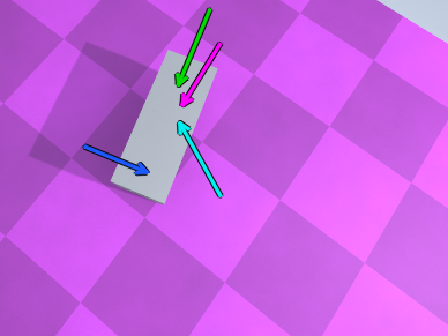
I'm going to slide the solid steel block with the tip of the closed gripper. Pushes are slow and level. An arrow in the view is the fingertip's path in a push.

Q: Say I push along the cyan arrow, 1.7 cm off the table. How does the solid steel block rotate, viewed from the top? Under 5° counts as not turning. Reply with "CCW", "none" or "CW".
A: CCW
